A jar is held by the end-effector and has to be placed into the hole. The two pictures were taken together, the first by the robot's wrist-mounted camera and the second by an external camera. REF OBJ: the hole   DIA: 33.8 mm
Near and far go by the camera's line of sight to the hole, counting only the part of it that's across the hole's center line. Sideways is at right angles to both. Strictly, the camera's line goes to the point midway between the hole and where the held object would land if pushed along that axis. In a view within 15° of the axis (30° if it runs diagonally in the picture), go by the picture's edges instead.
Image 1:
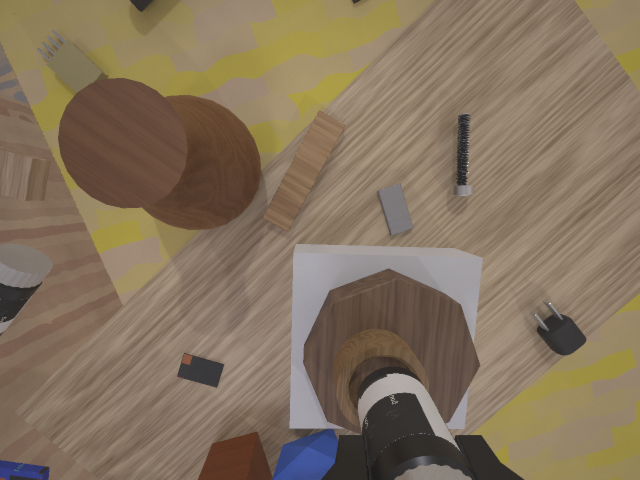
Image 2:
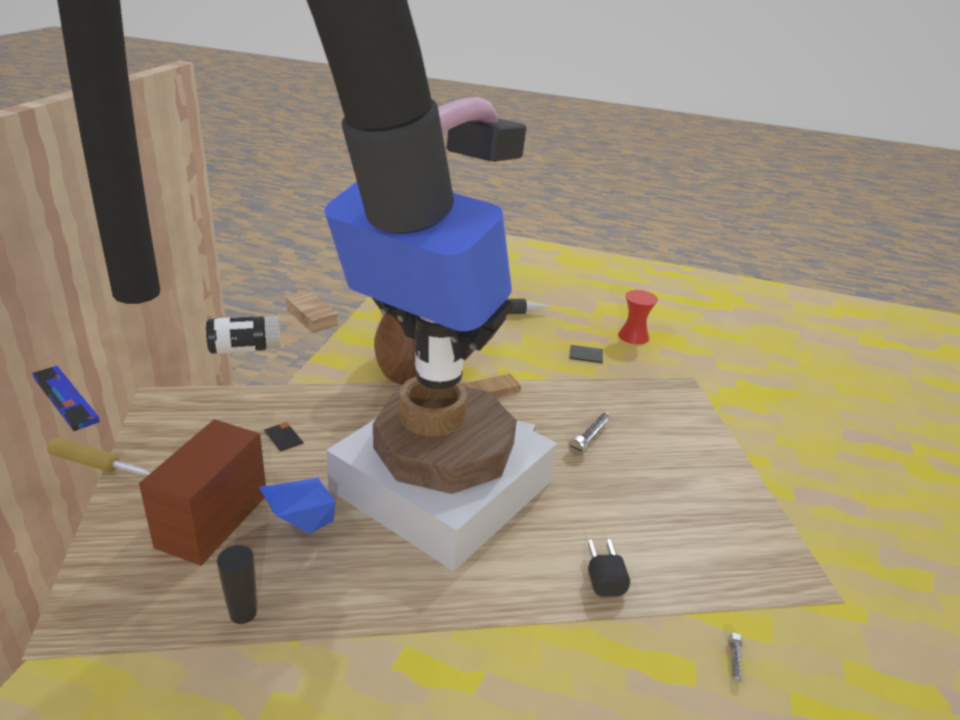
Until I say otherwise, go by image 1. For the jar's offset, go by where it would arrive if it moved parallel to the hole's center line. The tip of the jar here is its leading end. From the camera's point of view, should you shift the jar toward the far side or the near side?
The far side
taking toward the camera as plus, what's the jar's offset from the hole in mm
+3.7 mm
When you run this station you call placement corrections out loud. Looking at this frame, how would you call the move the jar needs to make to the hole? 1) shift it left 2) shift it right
1
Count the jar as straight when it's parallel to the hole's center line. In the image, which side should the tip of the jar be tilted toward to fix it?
Left
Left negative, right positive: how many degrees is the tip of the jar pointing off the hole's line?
2°
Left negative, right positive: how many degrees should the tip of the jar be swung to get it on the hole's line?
-2°
